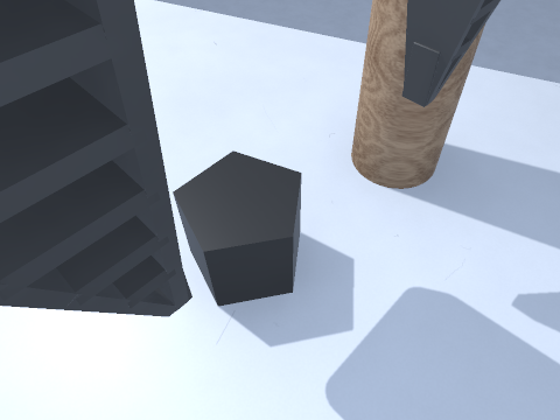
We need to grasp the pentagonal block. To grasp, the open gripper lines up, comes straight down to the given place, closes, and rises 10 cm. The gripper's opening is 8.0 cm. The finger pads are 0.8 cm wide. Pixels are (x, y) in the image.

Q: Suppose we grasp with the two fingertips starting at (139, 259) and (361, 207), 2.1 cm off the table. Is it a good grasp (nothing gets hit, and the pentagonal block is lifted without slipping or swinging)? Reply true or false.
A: true
